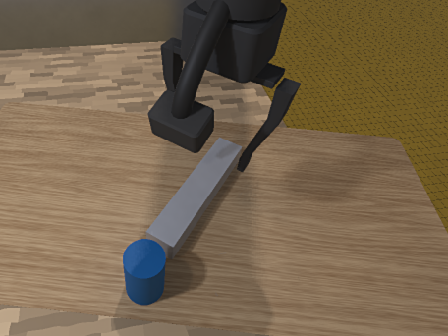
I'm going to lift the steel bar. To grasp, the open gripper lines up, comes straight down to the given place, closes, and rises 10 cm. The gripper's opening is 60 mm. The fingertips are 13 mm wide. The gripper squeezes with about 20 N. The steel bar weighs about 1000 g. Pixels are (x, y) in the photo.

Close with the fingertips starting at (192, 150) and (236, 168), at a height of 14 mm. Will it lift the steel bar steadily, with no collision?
No
